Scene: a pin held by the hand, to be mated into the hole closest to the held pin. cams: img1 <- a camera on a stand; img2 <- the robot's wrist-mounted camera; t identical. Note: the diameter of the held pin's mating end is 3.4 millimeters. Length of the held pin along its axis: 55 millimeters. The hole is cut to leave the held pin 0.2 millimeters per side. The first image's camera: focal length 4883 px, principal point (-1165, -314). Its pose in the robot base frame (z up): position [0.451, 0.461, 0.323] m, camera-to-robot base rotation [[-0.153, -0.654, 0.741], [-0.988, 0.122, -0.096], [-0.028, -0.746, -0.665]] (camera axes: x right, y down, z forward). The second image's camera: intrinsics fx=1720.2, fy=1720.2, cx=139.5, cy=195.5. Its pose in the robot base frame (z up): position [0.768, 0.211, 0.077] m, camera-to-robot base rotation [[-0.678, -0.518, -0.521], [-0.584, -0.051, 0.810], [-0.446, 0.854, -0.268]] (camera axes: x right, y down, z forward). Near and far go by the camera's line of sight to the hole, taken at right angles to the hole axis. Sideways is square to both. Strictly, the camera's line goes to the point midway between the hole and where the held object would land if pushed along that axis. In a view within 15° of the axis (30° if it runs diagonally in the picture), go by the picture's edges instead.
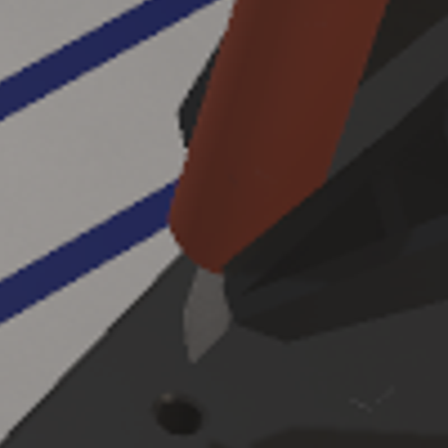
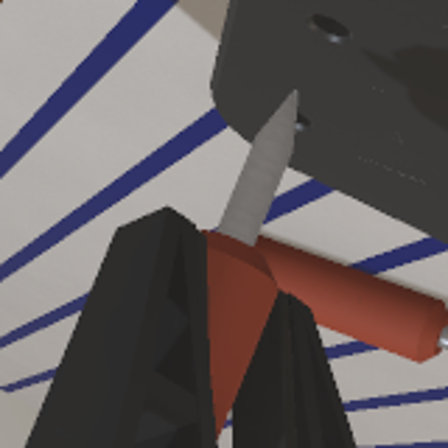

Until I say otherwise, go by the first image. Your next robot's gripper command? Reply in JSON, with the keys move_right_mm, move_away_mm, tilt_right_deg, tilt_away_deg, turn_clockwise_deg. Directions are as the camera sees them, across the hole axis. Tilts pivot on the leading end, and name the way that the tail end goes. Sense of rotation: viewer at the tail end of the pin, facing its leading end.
{"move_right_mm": 0.1, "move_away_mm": -0.1, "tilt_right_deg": -3, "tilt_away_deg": 3, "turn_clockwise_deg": 0}
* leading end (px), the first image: (192, 359)
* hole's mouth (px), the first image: (179, 414)
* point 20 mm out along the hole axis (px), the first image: (220, 247)
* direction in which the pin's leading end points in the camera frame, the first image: [0.00, 0.70, 0.72]
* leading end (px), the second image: (296, 91)
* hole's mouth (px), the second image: (328, 28)
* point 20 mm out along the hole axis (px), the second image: (229, 225)
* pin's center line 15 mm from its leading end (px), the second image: (231, 247)
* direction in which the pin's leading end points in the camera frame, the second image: [0.39, -0.89, 0.24]
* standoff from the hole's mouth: 7 mm
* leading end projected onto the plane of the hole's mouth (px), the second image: (328, 28)
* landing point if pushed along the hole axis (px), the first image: (179, 413)
